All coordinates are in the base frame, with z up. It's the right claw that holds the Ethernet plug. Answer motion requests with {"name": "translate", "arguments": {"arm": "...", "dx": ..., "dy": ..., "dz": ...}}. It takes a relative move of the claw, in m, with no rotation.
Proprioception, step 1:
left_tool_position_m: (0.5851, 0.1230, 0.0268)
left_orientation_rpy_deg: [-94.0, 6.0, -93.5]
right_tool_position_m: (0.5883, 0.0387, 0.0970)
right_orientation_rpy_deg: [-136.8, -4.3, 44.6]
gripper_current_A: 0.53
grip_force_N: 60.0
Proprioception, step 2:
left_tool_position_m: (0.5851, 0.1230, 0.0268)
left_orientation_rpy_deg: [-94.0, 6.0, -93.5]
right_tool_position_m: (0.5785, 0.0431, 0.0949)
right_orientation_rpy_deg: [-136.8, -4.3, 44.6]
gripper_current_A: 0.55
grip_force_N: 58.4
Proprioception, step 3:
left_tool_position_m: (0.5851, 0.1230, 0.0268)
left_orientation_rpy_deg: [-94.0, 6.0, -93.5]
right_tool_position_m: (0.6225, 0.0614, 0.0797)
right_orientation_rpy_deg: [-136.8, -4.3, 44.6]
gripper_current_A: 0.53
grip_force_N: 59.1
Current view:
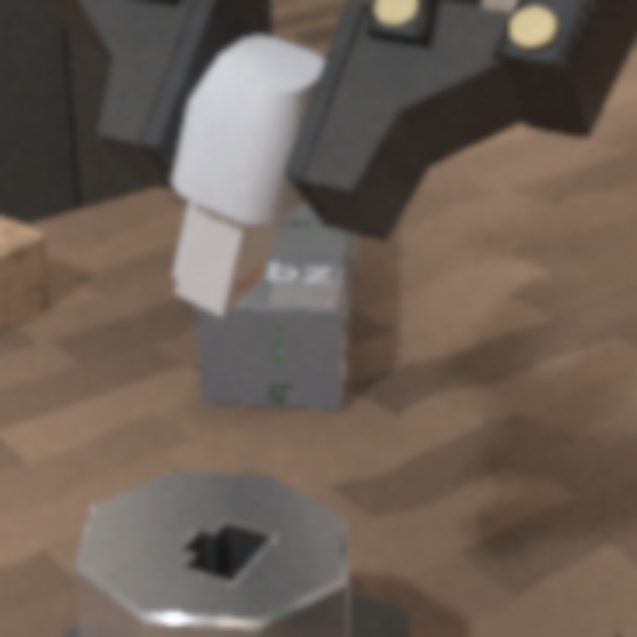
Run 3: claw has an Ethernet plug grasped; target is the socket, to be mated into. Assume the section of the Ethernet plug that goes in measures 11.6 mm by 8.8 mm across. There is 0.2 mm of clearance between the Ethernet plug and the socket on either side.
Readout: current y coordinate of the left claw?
0.1230
